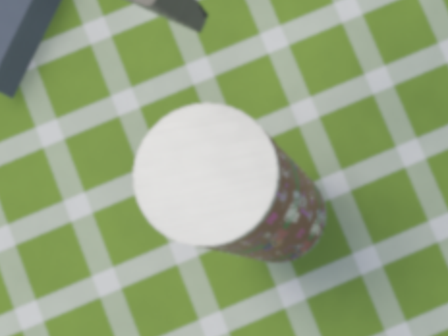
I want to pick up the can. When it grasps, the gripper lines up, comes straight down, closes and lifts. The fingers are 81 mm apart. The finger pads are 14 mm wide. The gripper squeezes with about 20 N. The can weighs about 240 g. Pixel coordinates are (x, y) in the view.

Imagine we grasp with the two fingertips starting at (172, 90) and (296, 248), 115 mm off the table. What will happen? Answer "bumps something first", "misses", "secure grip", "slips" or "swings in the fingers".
secure grip
